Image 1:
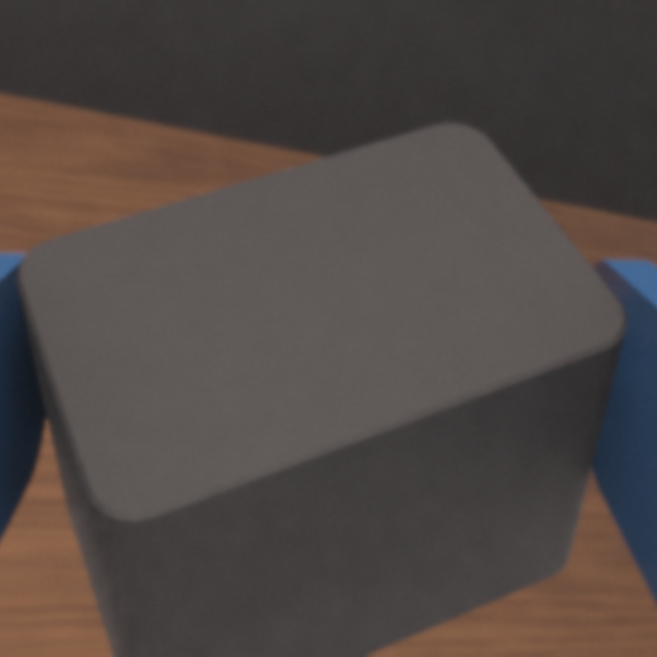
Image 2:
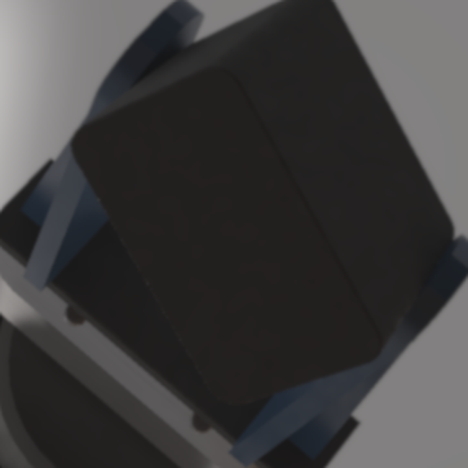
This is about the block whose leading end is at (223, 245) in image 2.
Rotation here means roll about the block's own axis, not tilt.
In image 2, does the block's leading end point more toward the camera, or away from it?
toward
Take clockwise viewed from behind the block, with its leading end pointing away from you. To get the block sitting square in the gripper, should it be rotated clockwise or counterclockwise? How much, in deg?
clockwise, 24 deg
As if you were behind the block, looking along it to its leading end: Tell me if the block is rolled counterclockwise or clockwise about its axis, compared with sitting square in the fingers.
counterclockwise
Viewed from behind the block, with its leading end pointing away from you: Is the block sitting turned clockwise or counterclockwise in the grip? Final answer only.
counterclockwise
